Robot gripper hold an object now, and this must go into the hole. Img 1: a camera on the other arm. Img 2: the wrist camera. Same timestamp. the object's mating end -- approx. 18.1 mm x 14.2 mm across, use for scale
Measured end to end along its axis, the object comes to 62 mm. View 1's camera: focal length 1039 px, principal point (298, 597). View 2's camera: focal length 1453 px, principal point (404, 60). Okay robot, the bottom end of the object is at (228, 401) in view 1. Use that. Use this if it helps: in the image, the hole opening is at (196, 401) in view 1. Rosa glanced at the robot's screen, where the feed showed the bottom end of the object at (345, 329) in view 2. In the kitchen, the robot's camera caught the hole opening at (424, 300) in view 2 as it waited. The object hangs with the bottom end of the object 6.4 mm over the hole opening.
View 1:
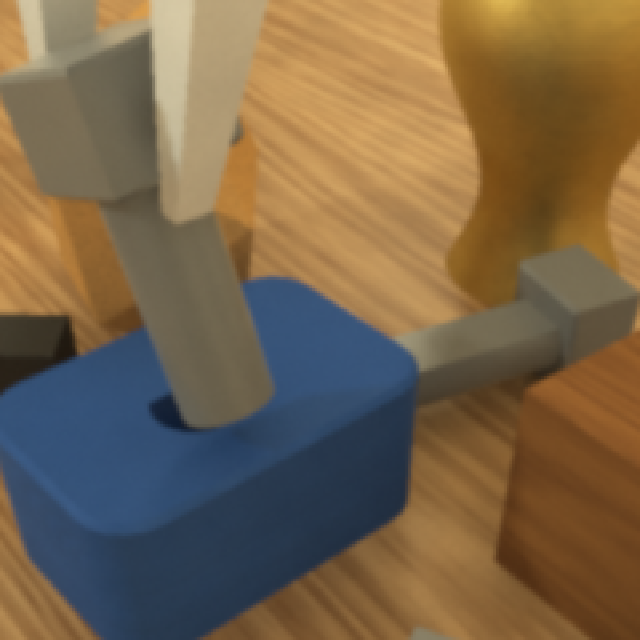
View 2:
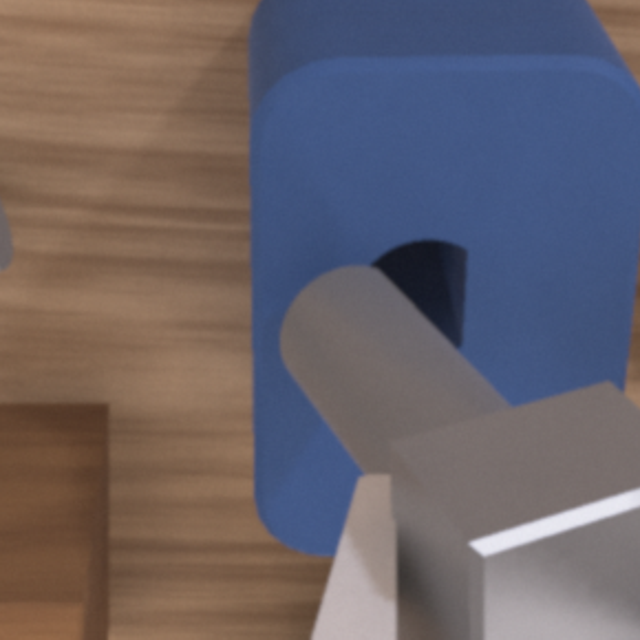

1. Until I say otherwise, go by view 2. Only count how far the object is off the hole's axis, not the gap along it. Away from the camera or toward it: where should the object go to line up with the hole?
Away from it
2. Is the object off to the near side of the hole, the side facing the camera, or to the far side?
near
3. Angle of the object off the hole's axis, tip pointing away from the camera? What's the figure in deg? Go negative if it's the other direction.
2.2
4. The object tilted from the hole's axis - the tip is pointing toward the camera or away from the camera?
away
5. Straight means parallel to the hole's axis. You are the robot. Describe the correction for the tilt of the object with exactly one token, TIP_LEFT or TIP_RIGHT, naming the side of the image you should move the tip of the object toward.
TIP_RIGHT
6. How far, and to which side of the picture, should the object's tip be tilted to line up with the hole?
18.9° to the right
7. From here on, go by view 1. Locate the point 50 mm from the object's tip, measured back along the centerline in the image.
(126, 126)
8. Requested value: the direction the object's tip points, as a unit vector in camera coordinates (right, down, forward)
[0.29, 0.77, 0.58]
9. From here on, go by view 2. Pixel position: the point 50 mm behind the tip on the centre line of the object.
(531, 548)
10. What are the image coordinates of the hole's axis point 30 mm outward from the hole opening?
(454, 439)
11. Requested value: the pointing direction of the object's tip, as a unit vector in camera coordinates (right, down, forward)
[-0.41, -0.28, 0.87]
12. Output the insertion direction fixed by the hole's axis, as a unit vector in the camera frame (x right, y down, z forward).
[-0.10, -0.39, 0.91]
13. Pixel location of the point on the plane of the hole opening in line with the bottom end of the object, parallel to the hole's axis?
(341, 302)
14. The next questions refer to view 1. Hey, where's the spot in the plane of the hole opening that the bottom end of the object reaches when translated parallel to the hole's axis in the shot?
(230, 428)
